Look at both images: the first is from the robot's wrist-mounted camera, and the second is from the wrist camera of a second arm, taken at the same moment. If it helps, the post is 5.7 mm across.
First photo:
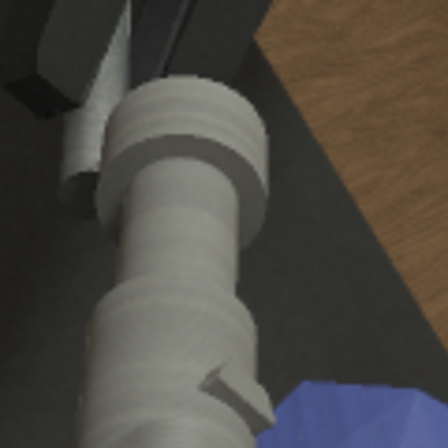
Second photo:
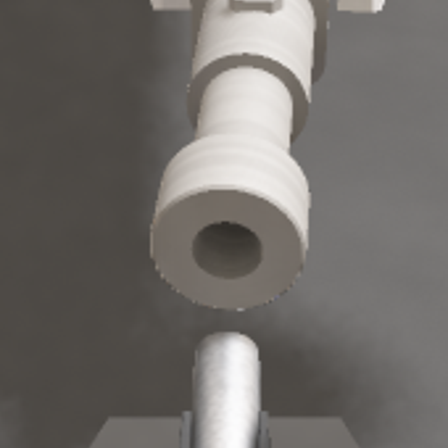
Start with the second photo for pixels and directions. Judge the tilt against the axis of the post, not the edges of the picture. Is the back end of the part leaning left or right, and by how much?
Right, 4°
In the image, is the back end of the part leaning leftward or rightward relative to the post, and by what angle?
Rightward, 4°
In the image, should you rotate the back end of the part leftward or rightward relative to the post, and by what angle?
Leftward, 4°
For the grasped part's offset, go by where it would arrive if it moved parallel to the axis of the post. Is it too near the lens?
Yes
